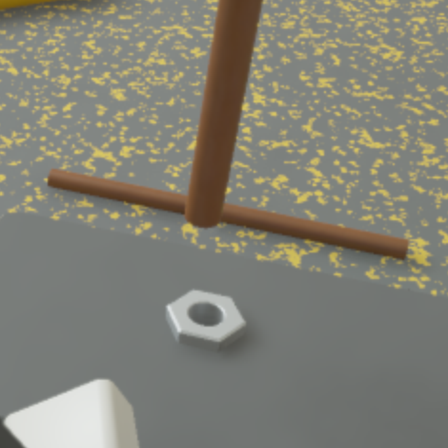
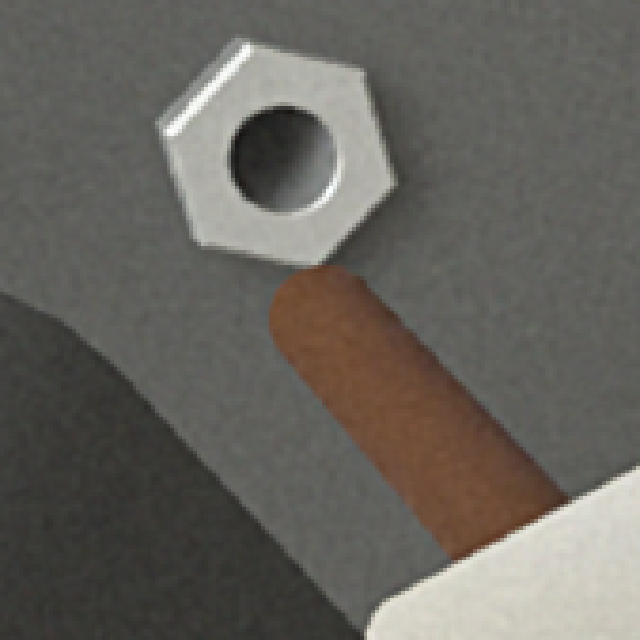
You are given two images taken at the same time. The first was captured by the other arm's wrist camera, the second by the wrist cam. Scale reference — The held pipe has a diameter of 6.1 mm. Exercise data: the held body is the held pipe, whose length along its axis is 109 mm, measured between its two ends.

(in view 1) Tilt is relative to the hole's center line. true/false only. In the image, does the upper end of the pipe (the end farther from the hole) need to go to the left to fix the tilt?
true

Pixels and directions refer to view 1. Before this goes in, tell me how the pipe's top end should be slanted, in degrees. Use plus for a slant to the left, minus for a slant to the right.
+2°

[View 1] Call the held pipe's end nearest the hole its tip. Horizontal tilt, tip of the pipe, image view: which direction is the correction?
Right

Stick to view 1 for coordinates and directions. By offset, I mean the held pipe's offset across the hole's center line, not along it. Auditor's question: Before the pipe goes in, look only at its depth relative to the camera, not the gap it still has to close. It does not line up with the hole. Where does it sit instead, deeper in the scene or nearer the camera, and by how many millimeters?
Nearer the camera, 3.6 mm

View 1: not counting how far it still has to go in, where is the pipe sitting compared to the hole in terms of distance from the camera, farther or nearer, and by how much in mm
nearer, 3.6 mm

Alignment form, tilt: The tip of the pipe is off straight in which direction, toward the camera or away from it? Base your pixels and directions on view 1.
The tip is off straight by 2° away from the camera.

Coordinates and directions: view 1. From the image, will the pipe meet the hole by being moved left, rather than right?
No
